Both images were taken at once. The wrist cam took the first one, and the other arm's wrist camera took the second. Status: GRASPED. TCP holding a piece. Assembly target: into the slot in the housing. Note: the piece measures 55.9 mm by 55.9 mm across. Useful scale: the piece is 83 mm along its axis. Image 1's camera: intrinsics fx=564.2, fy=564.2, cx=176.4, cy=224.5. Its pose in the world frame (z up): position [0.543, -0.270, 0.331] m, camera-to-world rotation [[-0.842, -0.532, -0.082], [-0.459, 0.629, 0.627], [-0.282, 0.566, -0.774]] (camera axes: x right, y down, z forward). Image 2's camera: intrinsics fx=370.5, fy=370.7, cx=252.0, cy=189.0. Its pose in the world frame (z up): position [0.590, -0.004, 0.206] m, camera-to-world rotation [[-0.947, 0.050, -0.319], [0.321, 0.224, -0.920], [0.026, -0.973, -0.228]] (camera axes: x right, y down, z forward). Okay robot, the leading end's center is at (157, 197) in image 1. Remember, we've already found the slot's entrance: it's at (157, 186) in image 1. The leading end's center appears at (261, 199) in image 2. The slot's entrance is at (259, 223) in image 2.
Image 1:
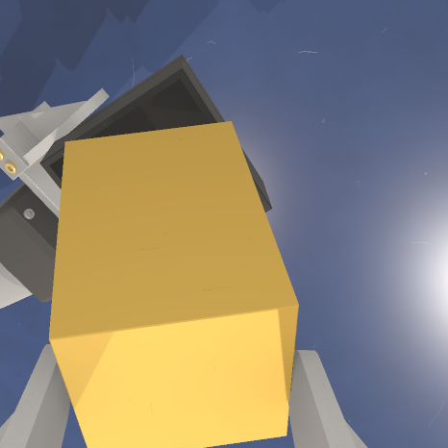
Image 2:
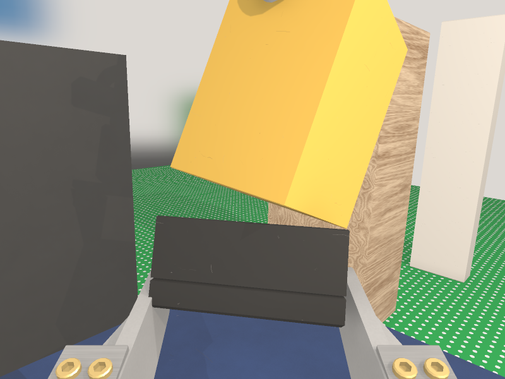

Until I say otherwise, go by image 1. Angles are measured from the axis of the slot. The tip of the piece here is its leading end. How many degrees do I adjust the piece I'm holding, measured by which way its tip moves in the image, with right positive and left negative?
8°
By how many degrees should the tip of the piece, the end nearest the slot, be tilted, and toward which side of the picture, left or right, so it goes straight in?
8° to the right
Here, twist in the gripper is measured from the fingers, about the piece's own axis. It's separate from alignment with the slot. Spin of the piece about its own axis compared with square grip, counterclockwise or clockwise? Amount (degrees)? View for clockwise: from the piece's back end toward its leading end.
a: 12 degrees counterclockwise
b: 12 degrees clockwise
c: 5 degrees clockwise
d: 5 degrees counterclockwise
d
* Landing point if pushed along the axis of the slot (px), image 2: (259, 223)
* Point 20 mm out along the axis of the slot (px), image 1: (155, 208)
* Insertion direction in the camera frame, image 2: [-0.07, 0.99, -0.09]
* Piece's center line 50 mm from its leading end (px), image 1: (170, 297)
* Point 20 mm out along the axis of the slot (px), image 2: (263, 175)
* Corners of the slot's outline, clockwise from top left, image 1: (49, 165), (180, 78), (263, 207), (139, 278)
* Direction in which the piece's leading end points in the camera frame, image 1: [-0.11, -0.64, 0.76]
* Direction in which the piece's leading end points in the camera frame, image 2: [-0.33, 0.94, -0.03]
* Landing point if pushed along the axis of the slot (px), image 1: (158, 186)
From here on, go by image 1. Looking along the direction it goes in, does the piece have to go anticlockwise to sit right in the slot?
Yes
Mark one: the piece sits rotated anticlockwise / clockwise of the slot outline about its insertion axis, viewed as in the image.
clockwise
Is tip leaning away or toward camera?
toward
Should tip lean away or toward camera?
away
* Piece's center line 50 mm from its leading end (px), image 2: (300, 86)
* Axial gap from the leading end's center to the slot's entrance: 10 mm
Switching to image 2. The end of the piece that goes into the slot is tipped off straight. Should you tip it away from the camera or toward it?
toward
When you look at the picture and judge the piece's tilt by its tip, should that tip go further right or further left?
The tip should go further right.
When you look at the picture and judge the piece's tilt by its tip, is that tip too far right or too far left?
The tip is too far left.
